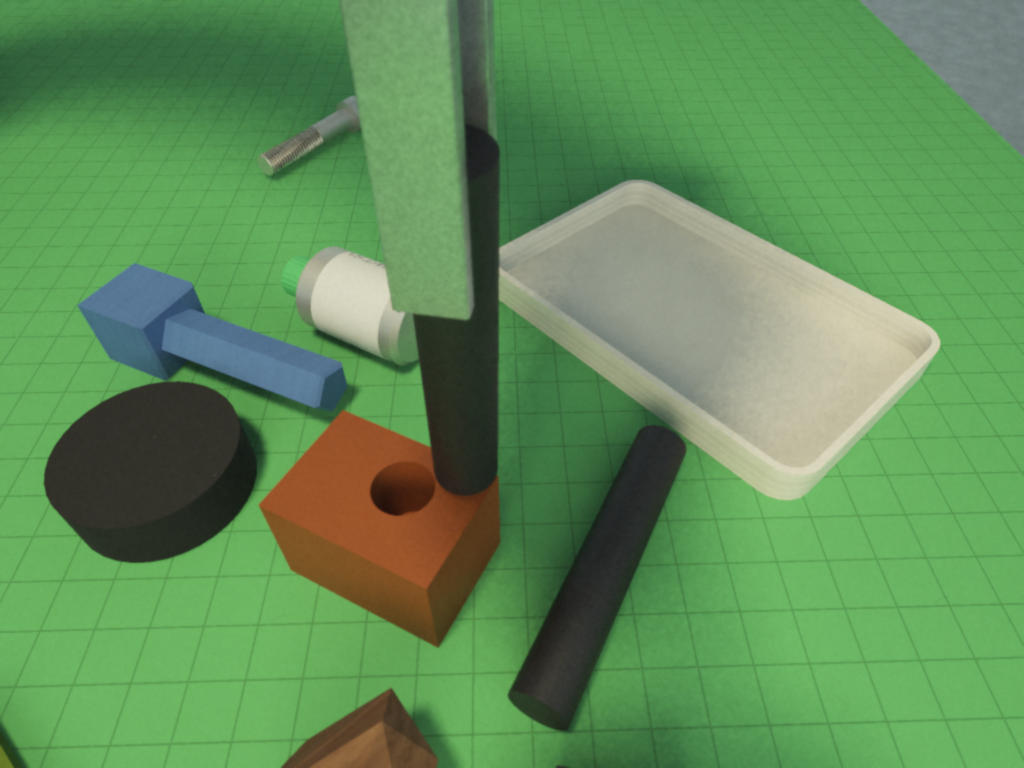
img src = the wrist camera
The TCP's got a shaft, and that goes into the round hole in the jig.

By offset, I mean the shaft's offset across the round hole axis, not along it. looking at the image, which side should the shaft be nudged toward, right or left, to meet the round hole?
left
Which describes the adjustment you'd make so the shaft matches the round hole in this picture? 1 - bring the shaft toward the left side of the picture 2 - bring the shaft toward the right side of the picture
1
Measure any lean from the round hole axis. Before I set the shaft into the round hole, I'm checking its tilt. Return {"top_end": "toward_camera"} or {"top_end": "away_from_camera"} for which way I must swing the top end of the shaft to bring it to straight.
{"top_end": "away_from_camera"}
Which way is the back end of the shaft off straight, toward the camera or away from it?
Toward the camera, by 4°.
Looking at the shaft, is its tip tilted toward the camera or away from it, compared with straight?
away
